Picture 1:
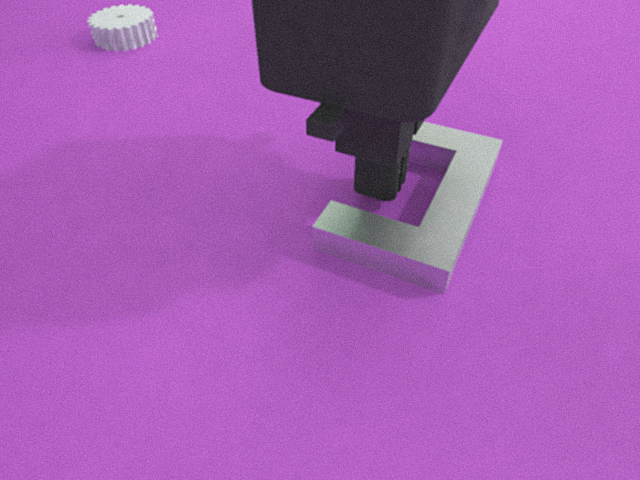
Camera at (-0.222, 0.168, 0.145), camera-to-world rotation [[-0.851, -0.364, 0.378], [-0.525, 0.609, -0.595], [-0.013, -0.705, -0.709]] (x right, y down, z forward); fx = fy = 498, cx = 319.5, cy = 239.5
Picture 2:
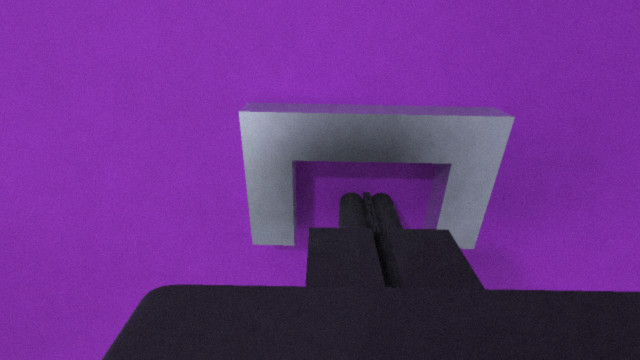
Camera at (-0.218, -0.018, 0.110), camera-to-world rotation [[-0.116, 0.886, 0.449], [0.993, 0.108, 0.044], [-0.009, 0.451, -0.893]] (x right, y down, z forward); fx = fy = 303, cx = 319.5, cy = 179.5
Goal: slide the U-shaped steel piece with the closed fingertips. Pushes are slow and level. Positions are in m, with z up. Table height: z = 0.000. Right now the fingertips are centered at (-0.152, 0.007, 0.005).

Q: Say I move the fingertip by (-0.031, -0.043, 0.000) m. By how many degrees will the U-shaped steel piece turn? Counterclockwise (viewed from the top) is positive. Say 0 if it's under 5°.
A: -19

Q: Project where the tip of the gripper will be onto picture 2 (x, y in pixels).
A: (261, 127)

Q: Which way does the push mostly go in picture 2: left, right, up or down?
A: left

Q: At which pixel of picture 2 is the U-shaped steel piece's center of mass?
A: (368, 164)

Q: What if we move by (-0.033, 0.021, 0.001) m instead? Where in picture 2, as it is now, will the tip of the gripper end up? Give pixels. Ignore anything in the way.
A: (439, 142)
